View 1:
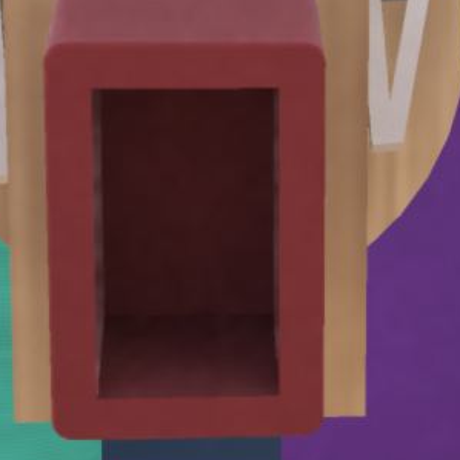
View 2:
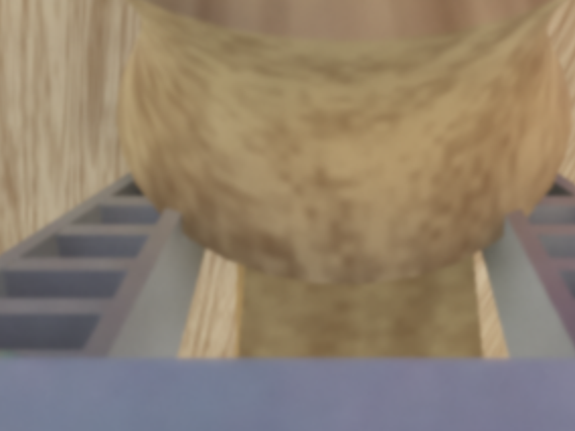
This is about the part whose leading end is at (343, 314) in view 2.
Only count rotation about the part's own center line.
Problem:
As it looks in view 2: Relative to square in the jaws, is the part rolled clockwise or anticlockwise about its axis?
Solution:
Anticlockwise

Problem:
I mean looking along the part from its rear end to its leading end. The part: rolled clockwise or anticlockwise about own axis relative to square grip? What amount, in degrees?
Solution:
5° anticlockwise

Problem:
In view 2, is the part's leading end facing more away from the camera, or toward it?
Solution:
Away

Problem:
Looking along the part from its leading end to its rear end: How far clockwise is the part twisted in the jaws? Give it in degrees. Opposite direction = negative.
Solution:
5
